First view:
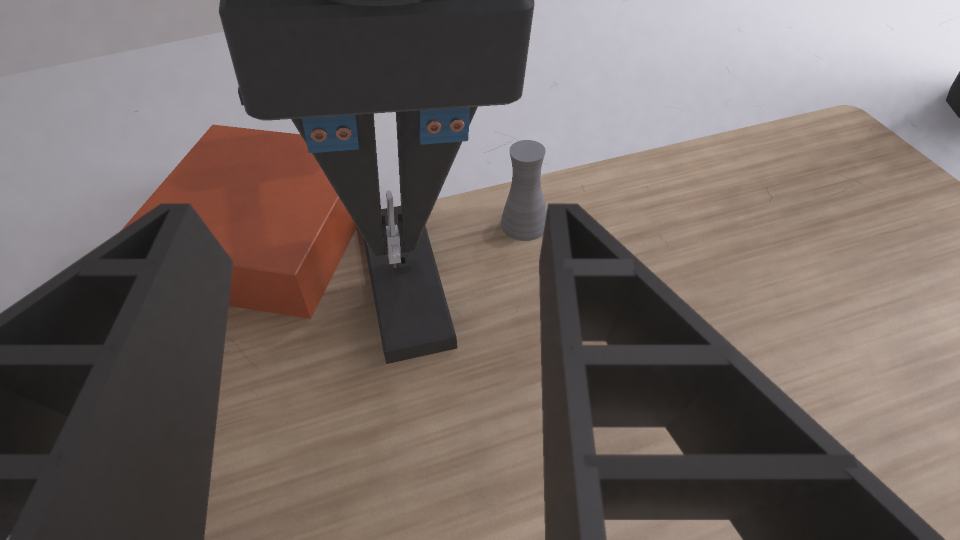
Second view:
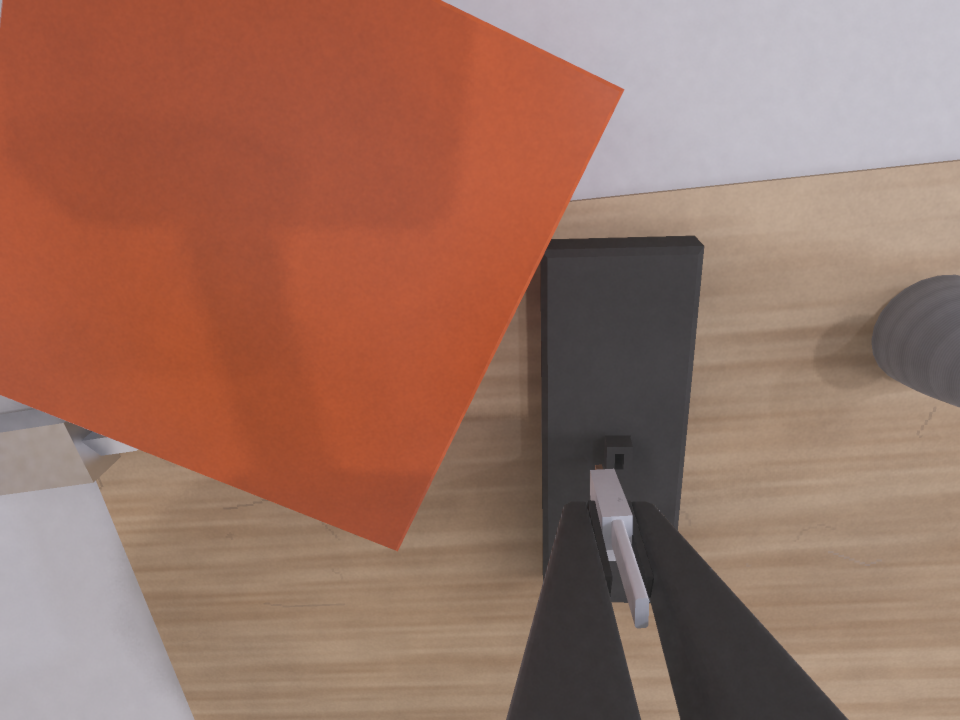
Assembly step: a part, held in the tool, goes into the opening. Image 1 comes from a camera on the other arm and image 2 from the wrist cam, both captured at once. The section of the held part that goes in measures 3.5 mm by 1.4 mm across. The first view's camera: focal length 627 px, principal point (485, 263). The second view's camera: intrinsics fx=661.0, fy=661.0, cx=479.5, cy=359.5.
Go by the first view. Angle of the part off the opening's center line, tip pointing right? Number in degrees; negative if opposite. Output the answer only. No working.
-4

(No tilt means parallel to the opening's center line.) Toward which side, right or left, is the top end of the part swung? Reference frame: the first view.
right
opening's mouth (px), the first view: (403, 260)
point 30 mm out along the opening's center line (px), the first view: (395, 213)
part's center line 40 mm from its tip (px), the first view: (389, 198)

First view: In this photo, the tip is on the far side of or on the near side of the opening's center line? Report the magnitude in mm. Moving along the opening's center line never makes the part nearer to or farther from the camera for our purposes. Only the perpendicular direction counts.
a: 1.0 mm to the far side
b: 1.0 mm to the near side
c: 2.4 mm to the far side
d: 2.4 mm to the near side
d

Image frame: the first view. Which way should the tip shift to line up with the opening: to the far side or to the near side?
far side
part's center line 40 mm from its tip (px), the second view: (639, 604)
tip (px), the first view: (394, 265)
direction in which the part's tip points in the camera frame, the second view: [0.00, -0.38, 0.92]
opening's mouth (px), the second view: (619, 461)

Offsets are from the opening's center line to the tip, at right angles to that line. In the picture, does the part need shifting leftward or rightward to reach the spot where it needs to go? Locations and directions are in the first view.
It needs shifting rightward.

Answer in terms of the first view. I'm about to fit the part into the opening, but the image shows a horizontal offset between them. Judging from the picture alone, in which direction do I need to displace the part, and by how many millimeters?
Right, 4.4 mm.

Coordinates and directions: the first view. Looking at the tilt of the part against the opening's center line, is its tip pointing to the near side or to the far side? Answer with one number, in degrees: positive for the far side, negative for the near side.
-1
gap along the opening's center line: 0.2 mm
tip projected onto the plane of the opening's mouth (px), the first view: (394, 265)
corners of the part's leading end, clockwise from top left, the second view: (595, 464), (601, 464), (601, 478), (595, 478)
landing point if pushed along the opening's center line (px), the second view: (598, 470)

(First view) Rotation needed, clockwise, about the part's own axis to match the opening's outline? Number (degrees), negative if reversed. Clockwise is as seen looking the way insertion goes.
+2
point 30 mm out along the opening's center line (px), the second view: (639, 554)
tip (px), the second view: (598, 471)

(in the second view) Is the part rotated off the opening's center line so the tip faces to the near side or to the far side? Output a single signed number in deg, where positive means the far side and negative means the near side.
0

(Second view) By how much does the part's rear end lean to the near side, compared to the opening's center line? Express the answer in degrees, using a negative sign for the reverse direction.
0
